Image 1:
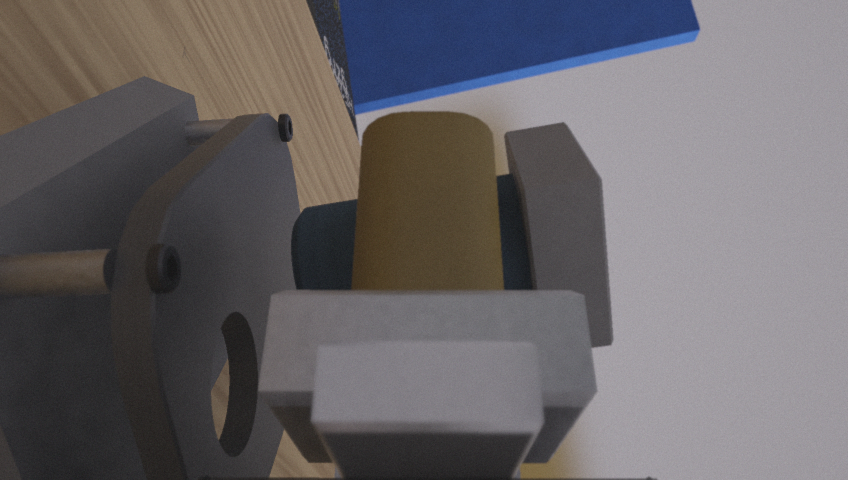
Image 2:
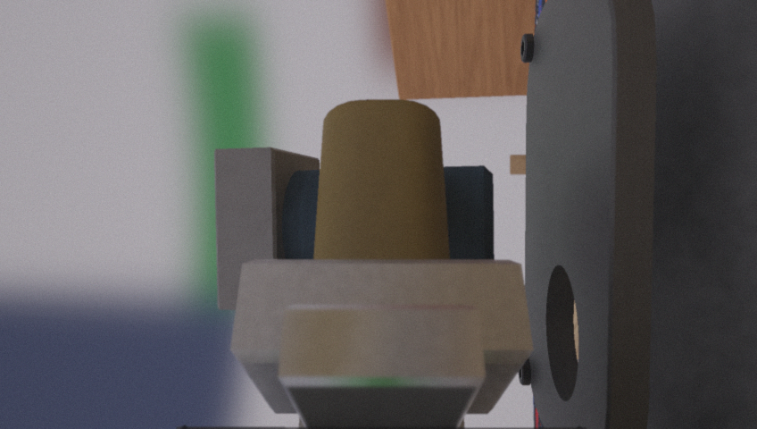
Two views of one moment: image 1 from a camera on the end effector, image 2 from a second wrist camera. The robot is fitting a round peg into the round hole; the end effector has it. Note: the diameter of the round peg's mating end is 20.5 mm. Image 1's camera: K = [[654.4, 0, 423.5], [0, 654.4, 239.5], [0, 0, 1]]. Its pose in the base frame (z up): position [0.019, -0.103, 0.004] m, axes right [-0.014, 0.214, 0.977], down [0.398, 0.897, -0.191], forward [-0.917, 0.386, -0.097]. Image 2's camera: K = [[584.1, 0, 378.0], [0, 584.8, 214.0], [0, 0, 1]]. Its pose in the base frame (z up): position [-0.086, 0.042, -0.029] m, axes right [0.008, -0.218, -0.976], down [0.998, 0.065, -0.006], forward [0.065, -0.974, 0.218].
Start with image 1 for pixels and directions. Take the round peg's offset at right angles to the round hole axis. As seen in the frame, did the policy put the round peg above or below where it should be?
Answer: Above
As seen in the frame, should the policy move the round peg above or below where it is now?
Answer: Below
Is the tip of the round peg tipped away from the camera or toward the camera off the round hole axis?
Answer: away
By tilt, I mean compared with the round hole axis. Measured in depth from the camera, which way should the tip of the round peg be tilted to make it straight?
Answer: Toward the camera
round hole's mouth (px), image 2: (560,331)
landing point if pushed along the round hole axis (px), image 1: (253,272)
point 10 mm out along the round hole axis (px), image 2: (496,330)
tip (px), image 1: (308,269)
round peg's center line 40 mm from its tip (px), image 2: (276,225)
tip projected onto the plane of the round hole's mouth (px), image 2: (547,223)
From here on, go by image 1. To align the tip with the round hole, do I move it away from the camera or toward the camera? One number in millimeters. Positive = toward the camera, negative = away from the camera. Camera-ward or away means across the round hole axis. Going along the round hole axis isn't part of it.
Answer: +9.0
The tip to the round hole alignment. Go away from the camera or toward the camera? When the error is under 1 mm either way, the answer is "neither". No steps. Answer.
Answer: toward
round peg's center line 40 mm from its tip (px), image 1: (552,232)
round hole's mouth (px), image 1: (237,382)
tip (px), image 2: (493,223)
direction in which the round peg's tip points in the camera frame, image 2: [0.98, -0.01, -0.19]
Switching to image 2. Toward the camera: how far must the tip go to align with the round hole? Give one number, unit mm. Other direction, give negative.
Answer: +7.3
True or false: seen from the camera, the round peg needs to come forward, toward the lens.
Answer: True
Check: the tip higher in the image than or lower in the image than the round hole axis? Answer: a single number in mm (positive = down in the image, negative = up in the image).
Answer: -17.7
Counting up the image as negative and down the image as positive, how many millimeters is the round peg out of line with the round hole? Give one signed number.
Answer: -17.7 mm
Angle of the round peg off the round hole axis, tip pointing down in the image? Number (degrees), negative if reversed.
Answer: 0
